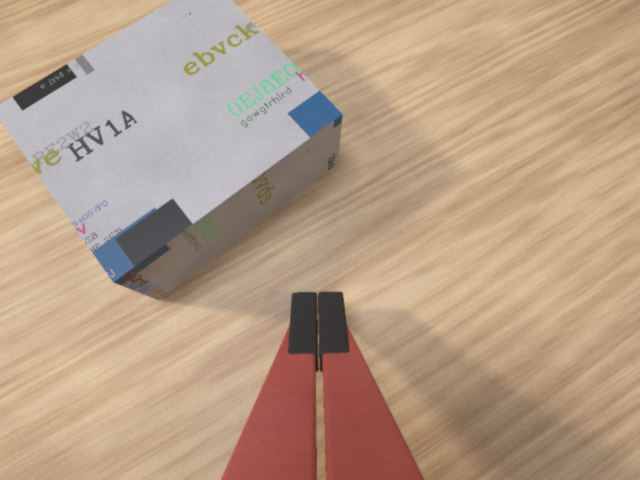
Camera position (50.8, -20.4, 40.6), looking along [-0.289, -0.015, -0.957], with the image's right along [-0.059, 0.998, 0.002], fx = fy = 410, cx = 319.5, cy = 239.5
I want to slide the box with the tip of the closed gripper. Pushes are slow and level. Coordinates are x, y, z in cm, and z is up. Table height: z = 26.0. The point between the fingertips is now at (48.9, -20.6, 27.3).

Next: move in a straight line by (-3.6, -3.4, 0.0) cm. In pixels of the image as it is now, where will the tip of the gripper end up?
(225, 191)

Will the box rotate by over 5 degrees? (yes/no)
no

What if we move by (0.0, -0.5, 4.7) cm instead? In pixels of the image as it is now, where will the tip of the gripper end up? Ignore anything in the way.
(292, 266)

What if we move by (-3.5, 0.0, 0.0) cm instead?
(323, 200)
